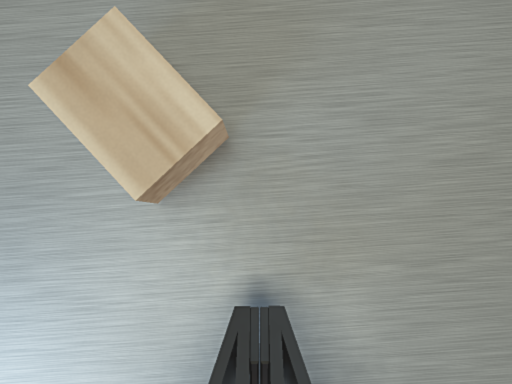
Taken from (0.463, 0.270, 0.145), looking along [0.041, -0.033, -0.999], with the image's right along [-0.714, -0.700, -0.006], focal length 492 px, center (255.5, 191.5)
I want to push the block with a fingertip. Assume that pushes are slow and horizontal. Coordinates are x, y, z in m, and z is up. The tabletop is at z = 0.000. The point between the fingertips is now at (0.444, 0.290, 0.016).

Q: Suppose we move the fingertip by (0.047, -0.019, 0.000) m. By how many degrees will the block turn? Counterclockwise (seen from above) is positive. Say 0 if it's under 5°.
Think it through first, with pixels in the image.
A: The push goes from (259, 322) to (184, 146).
In the image, it goes mostly up.
The center of mass is at (138, 113).
The push's line passes right of the center of mass.
Pushing up, right of the center of mass, turns it counterclockwise.
Answer: 8

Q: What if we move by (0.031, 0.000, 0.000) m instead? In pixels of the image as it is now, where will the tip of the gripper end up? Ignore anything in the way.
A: (175, 238)
